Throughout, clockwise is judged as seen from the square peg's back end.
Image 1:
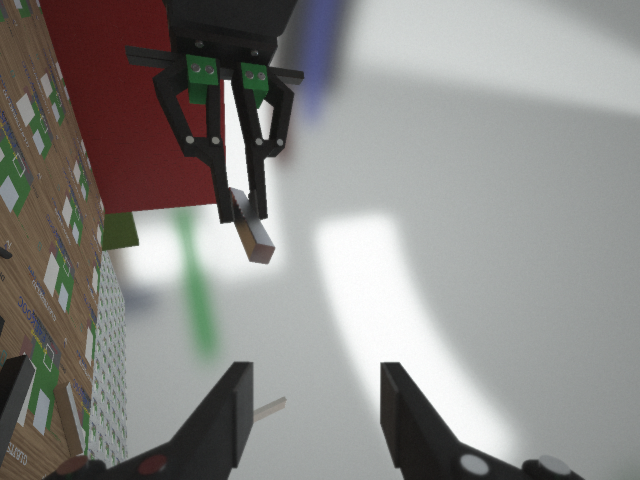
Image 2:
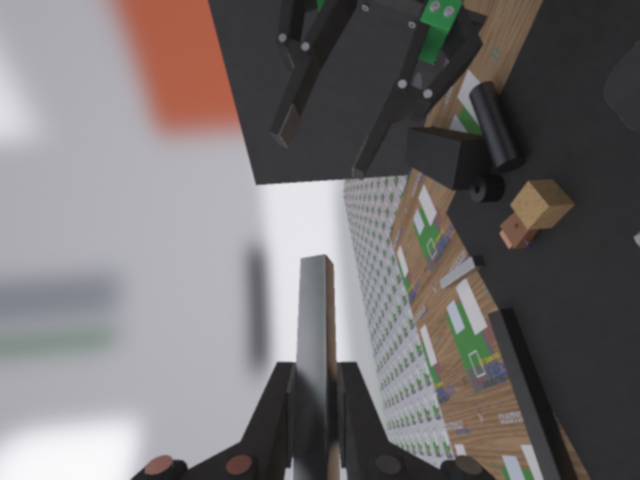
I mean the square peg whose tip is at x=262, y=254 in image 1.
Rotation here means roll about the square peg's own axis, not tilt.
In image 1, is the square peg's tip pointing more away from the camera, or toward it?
Toward

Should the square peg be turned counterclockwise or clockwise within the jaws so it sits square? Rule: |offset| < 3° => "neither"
Clockwise

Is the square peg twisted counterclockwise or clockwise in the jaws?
Counterclockwise
